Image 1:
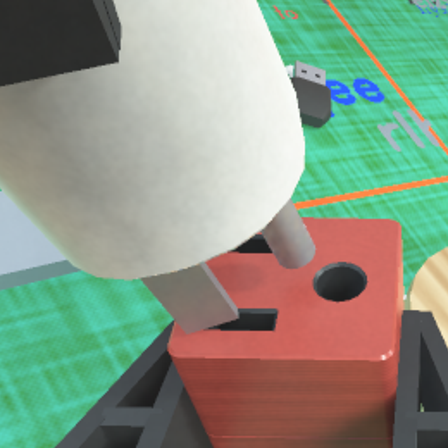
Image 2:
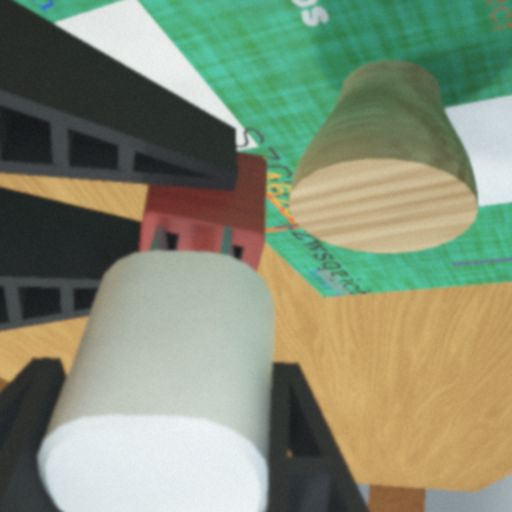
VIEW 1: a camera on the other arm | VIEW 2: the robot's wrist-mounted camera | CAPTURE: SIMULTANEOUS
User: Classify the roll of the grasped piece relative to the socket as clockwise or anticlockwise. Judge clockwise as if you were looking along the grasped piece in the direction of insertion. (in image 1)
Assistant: anticlockwise
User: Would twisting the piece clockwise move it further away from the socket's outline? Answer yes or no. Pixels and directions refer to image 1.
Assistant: No
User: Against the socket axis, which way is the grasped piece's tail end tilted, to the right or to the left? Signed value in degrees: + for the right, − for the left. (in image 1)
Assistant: -12.7
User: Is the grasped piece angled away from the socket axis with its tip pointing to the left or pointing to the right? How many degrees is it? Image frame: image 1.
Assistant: right, 12.7°
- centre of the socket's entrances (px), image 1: (292, 280)
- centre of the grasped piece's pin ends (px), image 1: (251, 271)
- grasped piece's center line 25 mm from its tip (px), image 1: (139, 94)
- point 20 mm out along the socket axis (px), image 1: (262, 142)
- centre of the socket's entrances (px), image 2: (197, 272)
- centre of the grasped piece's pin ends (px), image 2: (198, 263)
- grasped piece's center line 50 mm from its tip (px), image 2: (163, 443)
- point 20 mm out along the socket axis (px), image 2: (190, 348)
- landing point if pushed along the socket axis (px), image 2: (198, 256)
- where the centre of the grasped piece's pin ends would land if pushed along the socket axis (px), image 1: (254, 282)
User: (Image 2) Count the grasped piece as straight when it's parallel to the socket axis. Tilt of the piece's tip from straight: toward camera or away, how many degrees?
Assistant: Away, 12.4°
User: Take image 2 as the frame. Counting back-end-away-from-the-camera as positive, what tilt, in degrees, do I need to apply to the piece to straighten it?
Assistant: 12.4 degrees
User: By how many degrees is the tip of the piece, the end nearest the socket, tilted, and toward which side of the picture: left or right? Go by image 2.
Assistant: 2.7° to the right
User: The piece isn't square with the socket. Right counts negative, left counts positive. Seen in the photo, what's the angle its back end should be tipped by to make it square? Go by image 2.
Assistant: -2.7°
